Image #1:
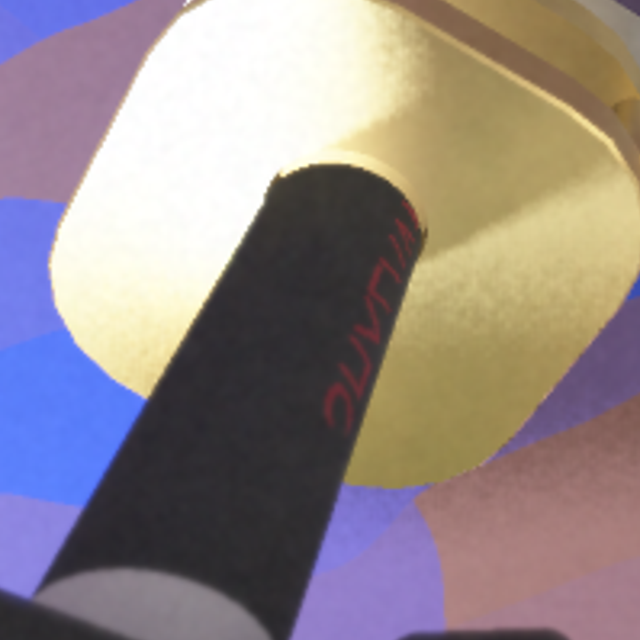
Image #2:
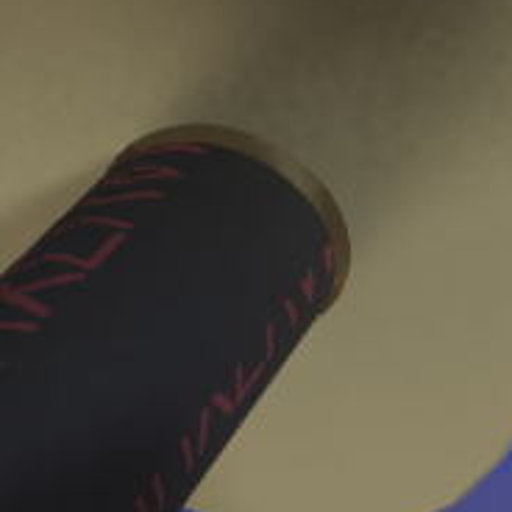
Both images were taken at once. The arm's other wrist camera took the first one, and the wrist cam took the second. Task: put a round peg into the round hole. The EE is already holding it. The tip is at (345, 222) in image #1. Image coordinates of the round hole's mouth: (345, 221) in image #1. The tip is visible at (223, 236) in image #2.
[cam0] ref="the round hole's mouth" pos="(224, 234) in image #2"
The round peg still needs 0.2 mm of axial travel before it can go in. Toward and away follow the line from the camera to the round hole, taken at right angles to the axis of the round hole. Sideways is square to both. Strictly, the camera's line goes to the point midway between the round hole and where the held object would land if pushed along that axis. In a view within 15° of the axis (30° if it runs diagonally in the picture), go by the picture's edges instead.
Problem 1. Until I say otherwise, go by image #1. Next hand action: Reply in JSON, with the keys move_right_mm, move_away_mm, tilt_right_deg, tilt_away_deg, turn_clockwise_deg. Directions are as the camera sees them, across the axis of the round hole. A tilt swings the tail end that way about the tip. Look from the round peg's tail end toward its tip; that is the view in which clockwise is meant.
{"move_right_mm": 0.0, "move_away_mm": 0.0, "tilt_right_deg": 0, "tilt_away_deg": 0, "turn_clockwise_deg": 0}
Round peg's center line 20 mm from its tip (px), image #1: (275, 375)
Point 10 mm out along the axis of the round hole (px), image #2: (143, 329)
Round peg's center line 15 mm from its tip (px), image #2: (95, 385)
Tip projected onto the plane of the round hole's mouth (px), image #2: (224, 234)
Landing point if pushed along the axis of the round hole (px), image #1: (345, 221)
